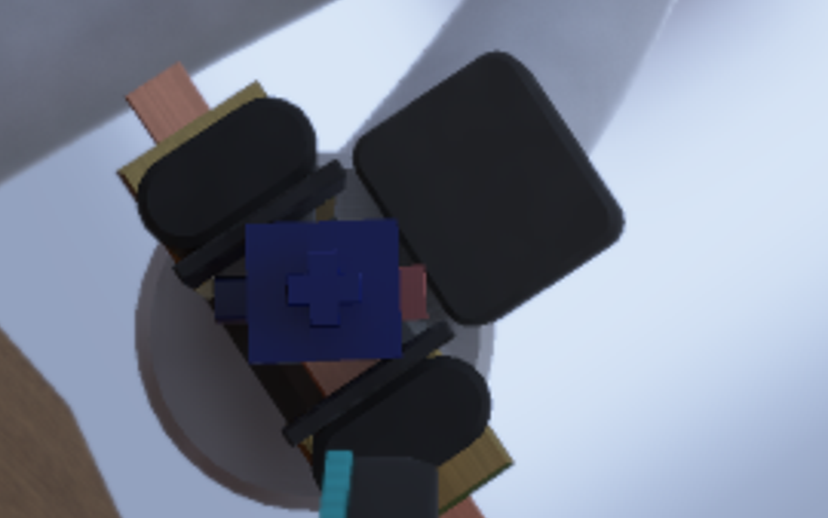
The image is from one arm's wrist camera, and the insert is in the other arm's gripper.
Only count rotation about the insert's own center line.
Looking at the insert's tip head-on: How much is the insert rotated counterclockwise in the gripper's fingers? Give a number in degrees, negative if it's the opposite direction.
-31.9

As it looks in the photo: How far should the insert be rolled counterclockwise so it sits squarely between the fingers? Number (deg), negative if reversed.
31.9

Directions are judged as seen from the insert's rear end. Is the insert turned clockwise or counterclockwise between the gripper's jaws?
Counterclockwise

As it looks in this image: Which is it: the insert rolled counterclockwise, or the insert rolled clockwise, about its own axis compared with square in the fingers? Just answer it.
Clockwise
